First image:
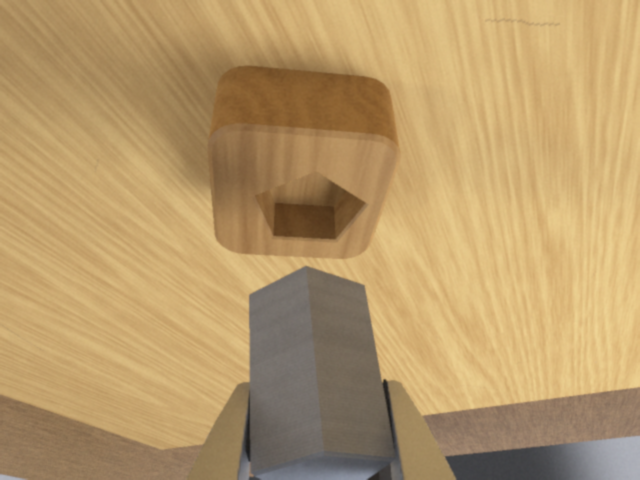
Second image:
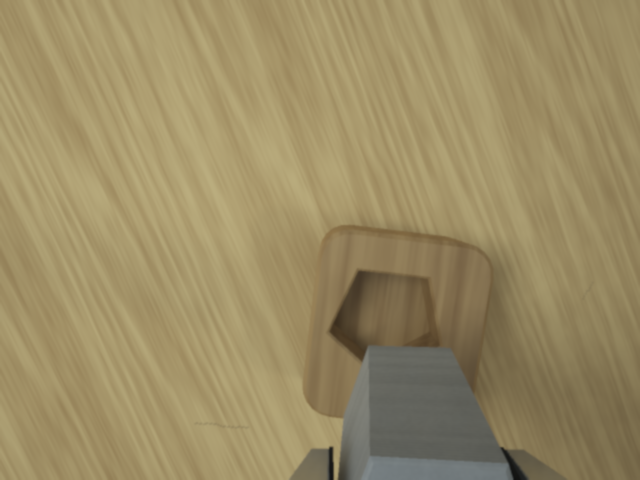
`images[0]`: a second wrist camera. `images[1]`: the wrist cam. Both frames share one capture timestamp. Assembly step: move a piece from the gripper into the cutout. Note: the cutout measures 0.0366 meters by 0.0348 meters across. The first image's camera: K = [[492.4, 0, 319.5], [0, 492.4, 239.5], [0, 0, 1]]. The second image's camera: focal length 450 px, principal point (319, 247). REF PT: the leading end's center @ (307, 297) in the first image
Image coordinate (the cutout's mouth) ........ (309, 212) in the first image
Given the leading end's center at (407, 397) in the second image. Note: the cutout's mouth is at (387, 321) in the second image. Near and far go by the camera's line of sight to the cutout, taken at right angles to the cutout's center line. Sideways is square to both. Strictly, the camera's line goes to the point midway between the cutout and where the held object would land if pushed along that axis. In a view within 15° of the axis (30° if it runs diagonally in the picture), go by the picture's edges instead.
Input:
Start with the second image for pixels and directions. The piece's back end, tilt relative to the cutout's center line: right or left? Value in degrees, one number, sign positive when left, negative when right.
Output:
5
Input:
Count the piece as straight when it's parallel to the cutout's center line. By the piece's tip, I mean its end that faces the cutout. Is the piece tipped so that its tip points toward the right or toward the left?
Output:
Its tip points toward the right.
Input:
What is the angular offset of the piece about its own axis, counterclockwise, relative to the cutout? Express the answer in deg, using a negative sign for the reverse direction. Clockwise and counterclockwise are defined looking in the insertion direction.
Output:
7
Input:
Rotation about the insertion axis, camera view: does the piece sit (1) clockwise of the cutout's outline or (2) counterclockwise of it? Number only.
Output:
2
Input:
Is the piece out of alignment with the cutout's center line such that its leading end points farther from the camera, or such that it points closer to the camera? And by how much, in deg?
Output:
0°
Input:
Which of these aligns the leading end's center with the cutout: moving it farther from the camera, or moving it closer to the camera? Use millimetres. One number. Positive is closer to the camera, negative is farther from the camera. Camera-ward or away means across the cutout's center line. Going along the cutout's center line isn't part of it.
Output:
8.0
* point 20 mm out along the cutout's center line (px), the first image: (309, 262)
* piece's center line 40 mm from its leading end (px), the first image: (321, 447)
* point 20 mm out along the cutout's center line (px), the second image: (395, 341)
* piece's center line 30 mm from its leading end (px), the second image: (422, 476)
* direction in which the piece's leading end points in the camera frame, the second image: [0.10, -0.15, 0.98]
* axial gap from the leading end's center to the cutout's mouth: 37.0 mm
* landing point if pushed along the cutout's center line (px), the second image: (388, 347)
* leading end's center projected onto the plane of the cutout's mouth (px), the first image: (306, 196)
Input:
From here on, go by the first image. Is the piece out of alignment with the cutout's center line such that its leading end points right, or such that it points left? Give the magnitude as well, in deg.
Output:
left, 4°
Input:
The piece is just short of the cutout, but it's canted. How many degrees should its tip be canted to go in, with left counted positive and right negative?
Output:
-4°
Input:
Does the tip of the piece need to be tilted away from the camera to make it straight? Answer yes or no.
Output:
no
